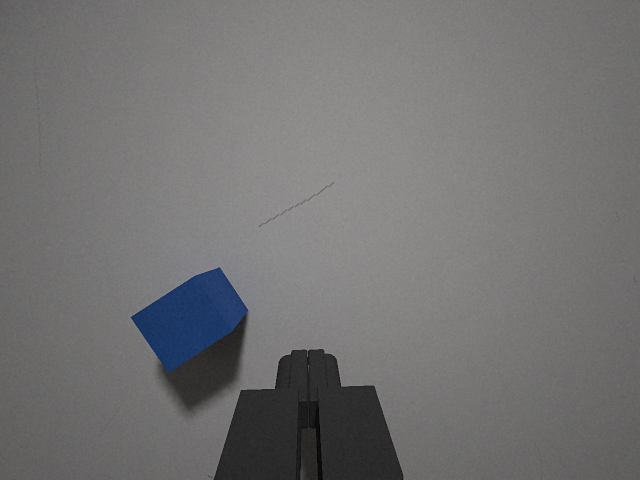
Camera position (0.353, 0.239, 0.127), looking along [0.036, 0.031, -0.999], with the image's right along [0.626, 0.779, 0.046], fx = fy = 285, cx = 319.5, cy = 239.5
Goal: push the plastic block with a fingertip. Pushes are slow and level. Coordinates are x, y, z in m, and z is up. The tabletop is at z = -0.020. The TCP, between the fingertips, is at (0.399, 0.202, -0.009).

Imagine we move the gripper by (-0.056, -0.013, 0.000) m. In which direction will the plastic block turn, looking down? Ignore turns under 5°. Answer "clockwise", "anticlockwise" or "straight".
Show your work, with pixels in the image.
The push goes from (308, 361) to (210, 287).
In the image, it goes mostly left.
The center of mass is at (197, 313). Projected to the push's height, it's at (201, 310).
The push's line passes above the center of mass.
Pushing left, above the center of mass, turns it counterclockwise.
Answer: anticlockwise
